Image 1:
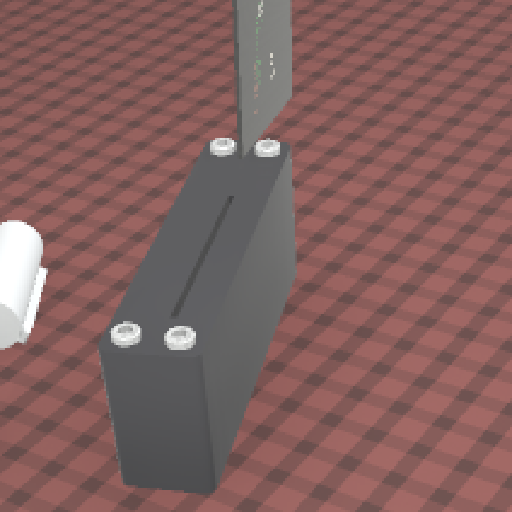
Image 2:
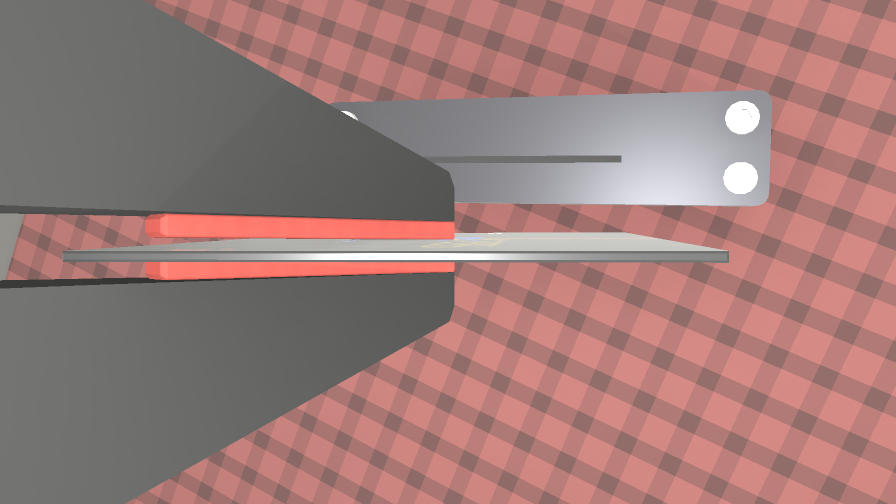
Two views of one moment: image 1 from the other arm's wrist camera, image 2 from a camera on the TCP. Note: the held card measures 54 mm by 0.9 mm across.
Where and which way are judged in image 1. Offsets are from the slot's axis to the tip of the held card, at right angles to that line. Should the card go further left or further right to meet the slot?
left
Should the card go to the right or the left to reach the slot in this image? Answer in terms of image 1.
The left
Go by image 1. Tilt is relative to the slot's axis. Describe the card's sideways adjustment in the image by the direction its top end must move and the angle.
Left, 2°
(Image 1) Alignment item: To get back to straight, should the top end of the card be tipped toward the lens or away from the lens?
The top end should be tipped 11° toward the lens.
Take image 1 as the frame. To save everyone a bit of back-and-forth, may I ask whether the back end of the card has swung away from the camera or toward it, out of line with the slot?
Away
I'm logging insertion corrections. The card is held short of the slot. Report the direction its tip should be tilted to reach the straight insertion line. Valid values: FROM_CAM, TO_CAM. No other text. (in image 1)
FROM_CAM
